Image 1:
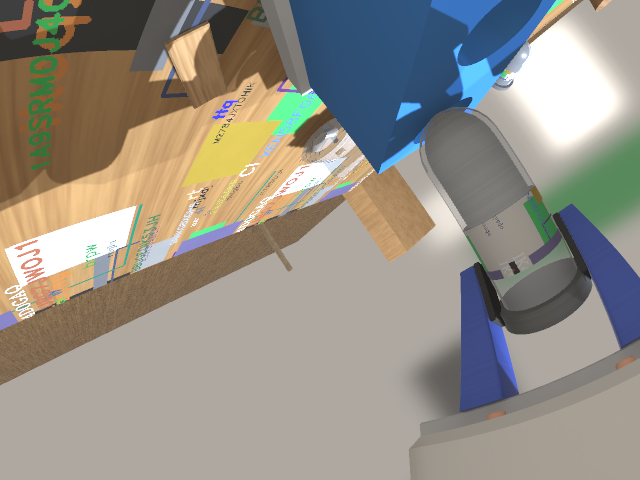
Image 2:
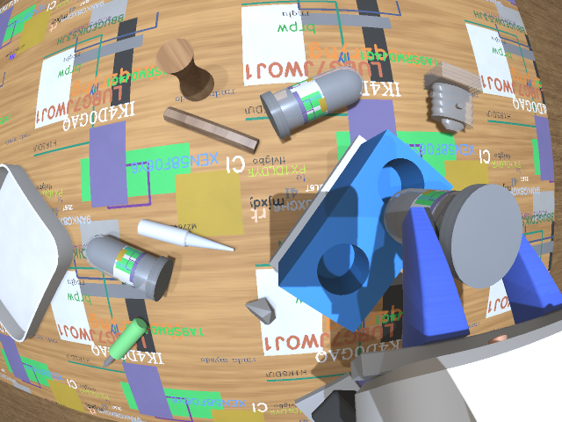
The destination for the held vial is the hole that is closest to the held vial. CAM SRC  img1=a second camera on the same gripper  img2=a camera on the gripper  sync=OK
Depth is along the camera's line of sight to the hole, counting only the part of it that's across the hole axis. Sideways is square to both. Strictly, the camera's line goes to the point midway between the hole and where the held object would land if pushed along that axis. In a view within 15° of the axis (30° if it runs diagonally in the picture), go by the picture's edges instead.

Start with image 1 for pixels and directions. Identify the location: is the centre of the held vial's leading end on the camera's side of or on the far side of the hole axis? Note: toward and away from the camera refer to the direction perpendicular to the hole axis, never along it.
camera's side
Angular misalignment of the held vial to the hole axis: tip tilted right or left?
right
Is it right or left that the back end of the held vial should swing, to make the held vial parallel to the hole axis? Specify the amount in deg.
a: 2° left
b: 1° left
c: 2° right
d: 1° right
c
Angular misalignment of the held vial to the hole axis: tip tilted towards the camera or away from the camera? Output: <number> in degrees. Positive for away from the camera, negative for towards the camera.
2
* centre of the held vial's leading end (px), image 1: [437, 116]
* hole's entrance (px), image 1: [443, 121]
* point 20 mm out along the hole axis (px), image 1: [475, 163]
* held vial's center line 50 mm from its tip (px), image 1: [519, 244]
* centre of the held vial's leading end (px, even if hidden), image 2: [399, 213]
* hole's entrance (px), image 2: [401, 184]
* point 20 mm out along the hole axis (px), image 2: [418, 183]
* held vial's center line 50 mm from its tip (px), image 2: [451, 227]
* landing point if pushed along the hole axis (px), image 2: [399, 213]
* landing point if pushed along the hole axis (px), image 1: [436, 115]
